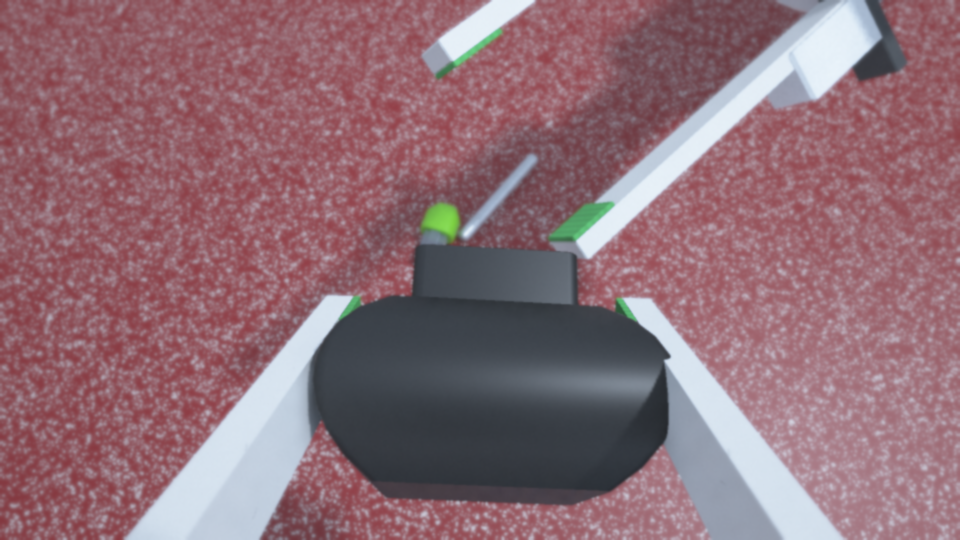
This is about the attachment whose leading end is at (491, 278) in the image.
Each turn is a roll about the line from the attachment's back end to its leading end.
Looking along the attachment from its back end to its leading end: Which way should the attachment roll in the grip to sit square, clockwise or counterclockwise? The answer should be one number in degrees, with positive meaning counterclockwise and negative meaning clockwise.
+4
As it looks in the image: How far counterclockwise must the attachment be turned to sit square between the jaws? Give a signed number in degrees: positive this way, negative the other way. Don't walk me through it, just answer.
+4
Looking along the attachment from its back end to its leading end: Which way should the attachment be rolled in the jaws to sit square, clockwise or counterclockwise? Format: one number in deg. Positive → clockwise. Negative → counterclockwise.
-4
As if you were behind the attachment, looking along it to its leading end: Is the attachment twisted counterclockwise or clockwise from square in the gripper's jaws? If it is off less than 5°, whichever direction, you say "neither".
neither
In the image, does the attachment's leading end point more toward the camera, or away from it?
away
